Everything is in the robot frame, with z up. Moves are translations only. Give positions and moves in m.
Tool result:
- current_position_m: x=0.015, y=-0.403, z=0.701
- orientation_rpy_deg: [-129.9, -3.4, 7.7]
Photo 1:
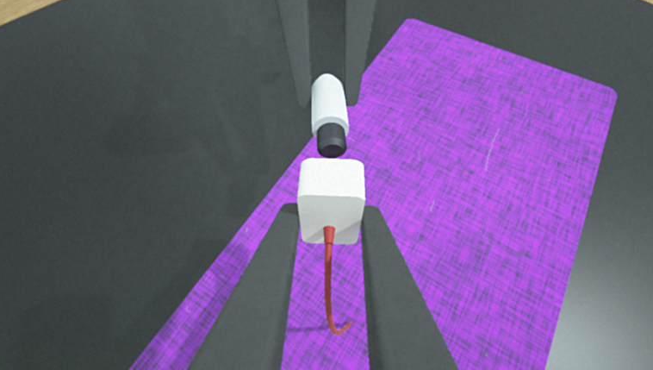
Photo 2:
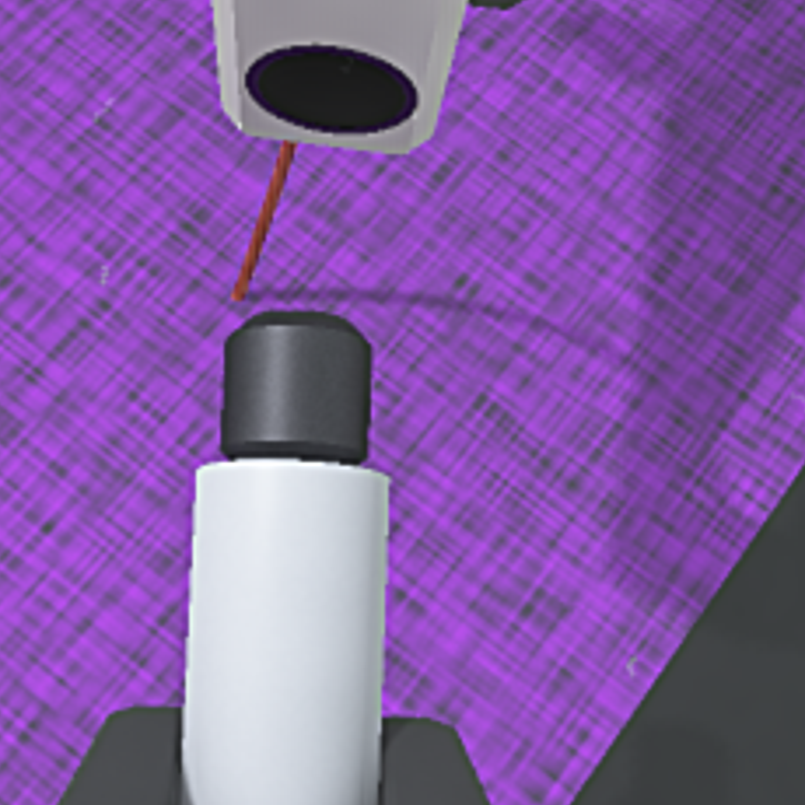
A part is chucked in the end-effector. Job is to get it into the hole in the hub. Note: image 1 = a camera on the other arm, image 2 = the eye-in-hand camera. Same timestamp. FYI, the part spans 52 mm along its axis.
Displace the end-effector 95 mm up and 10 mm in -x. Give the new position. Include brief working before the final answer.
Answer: Now at x=0.015, y=-0.403, z=0.701
Move by x=-0.010, y=0.000, z=0.095
x: 0.015 - 0.010 = 0.005
y: -0.403 + 0.000 = -0.403
z: 0.701 + 0.095 = 0.796
Answer: x=0.005, y=-0.403, z=0.796
